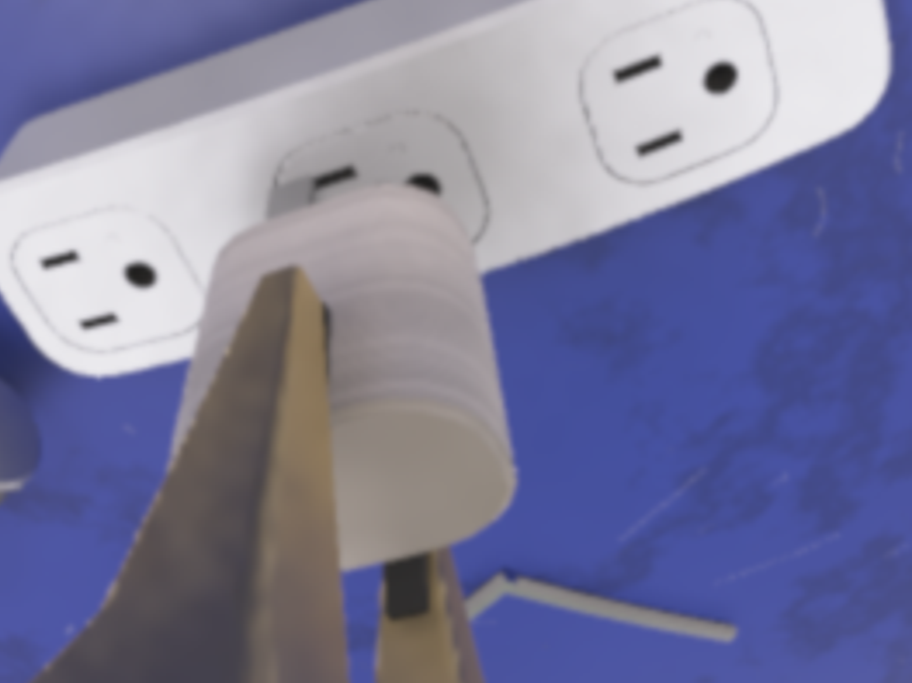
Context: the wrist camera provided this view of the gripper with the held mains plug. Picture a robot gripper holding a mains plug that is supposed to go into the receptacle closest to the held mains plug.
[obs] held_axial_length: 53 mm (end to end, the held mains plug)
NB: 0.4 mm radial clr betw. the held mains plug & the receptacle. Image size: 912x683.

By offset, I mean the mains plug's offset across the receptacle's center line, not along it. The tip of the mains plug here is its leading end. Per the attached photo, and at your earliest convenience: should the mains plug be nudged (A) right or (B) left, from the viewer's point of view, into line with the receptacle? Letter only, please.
A
